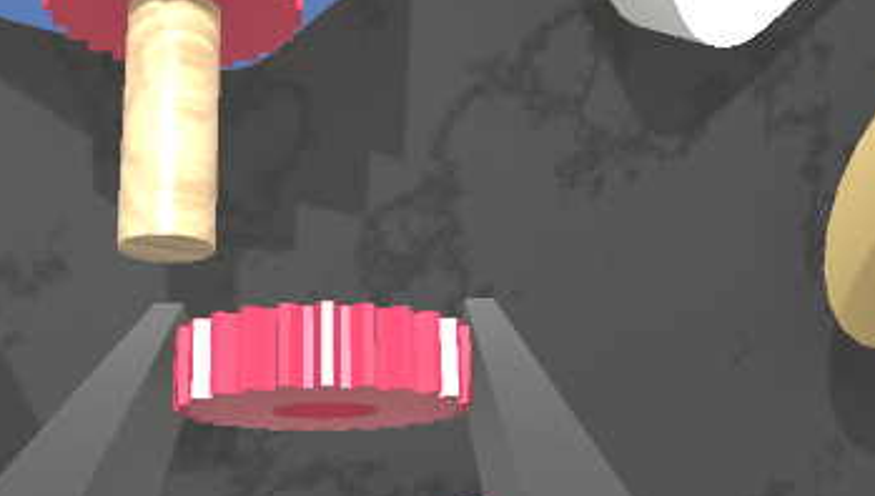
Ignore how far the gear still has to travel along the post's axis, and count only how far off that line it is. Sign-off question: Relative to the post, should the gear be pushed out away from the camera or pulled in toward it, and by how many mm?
Out away from the camera, 9.6 mm
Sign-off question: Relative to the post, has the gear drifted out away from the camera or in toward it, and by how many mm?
In toward the camera, 9.6 mm
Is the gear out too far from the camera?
No
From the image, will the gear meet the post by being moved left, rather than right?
Yes
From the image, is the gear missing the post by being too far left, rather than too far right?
No
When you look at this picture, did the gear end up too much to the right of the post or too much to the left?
right
